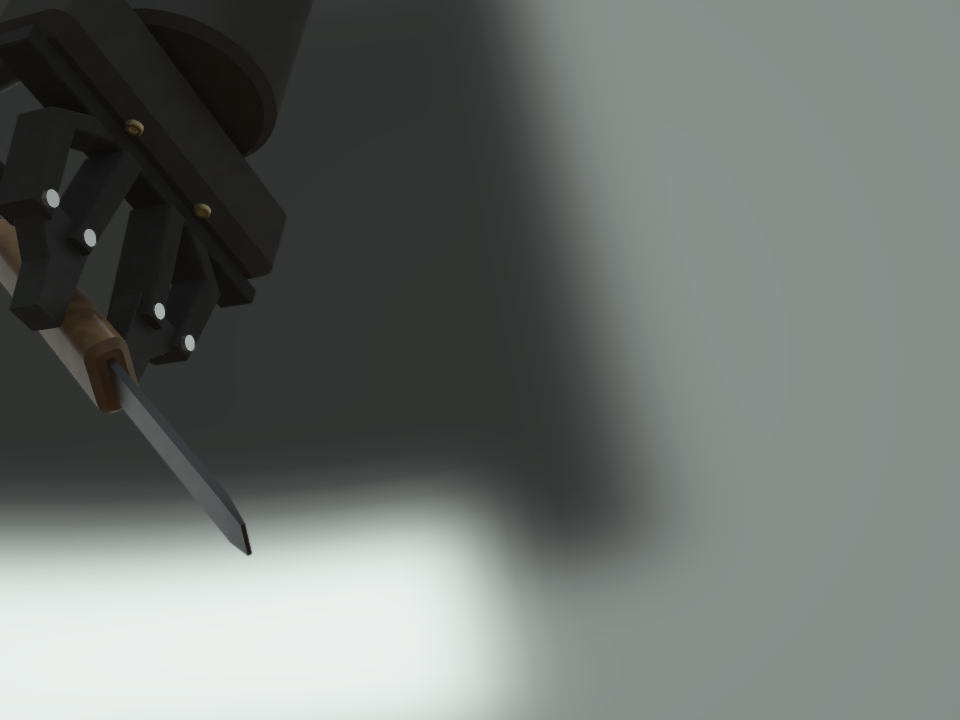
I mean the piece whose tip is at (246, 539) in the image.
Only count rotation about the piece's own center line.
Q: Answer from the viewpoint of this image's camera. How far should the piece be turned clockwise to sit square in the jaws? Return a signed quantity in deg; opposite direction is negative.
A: -24
